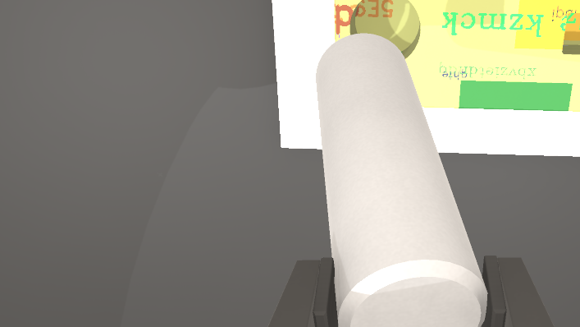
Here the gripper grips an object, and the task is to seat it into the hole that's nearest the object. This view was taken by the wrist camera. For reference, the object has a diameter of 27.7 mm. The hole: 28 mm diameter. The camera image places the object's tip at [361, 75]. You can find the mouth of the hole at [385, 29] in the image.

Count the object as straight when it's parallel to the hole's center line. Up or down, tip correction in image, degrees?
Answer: Down 15°

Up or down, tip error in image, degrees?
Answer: Up 15°

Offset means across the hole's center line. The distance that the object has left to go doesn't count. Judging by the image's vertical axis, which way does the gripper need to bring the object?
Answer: Up

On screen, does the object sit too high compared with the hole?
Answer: No

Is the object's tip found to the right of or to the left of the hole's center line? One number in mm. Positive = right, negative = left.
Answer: -4.5

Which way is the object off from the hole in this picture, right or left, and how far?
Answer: Left, 4.5 mm
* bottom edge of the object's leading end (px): [361, 110]
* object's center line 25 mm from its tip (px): [371, 117]
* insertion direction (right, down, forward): [0.03, -0.44, 0.90]
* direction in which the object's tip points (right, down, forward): [-0.14, -0.65, 0.75]
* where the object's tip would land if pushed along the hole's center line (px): [373, 41]
